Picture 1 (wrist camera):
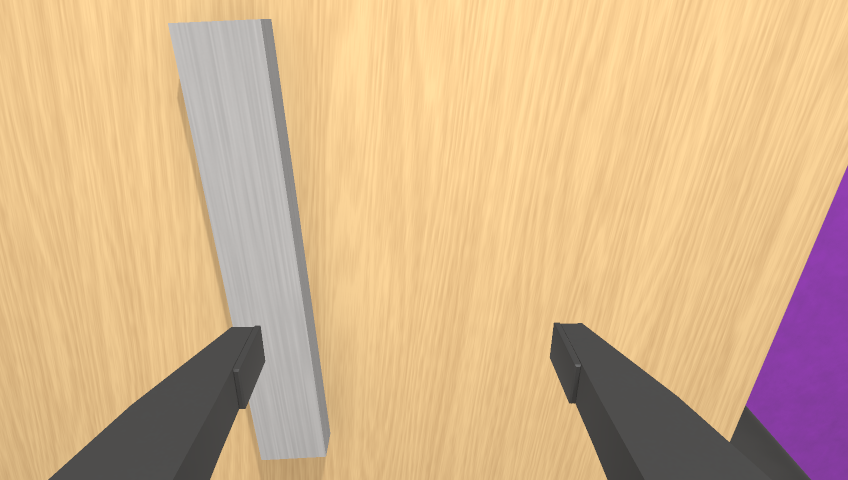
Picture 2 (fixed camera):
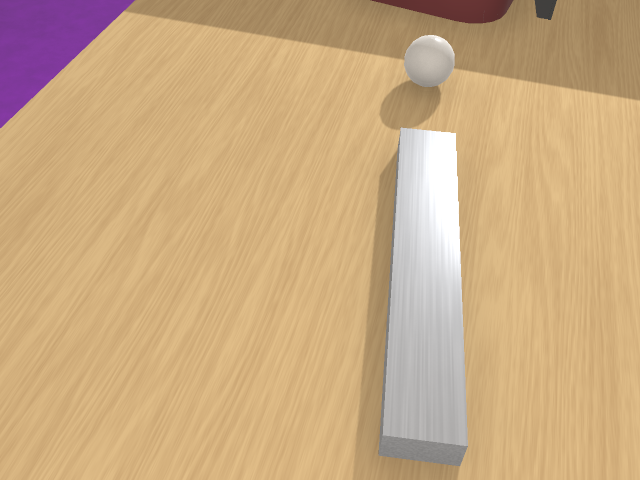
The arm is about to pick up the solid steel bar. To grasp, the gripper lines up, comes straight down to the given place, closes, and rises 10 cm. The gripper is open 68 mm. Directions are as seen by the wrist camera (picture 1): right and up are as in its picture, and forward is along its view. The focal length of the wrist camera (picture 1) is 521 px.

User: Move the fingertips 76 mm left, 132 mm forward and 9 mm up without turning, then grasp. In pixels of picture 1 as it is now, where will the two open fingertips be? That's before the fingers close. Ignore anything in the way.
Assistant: [191, 270] and [331, 269]

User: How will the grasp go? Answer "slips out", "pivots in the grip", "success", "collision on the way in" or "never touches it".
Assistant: success
